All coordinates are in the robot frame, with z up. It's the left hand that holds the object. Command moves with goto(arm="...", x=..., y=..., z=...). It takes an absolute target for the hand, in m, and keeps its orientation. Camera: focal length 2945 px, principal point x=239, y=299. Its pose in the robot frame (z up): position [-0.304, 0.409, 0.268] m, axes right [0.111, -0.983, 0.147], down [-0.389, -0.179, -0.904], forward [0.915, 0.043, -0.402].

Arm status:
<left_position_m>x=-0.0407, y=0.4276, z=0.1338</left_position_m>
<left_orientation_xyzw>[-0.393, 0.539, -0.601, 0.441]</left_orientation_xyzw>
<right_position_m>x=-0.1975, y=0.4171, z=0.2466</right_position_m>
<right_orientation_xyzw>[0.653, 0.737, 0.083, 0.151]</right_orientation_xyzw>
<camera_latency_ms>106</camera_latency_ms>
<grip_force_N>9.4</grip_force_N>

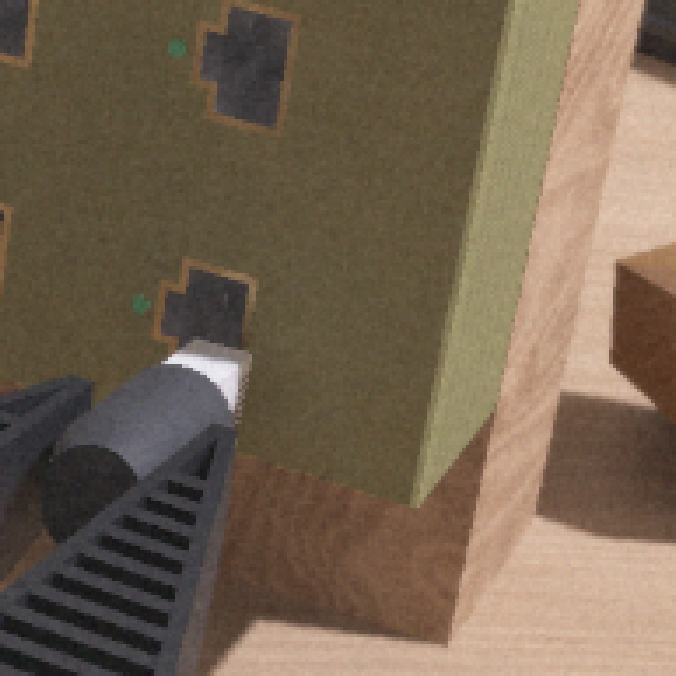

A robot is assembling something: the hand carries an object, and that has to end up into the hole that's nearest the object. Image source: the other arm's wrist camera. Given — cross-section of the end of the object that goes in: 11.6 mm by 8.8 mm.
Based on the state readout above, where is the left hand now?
x=-0.0407, y=0.4276, z=0.1338

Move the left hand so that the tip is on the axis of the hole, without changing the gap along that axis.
goto(arm="left", x=-0.0400, y=0.4302, z=0.1403)
